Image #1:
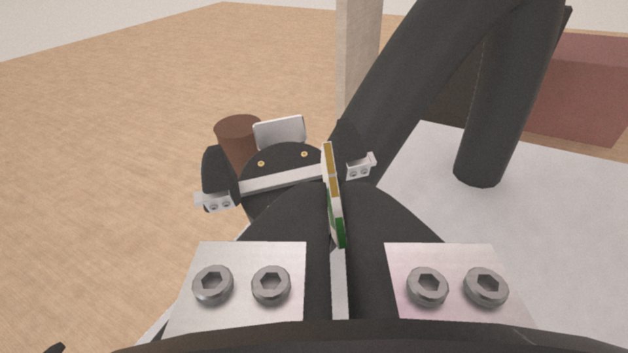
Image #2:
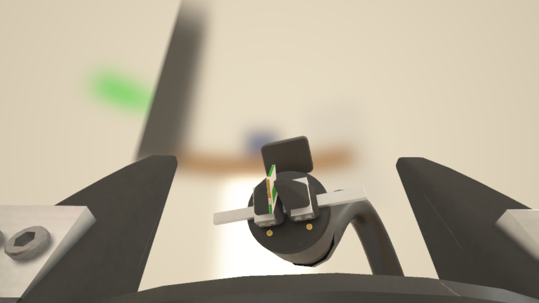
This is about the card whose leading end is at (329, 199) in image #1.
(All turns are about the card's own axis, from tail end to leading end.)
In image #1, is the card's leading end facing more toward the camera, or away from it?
away
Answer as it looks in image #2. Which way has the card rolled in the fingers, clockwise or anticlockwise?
clockwise
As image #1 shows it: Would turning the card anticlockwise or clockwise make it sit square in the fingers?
clockwise
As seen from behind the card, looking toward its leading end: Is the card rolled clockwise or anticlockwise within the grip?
anticlockwise
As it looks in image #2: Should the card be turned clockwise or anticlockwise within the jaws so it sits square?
anticlockwise
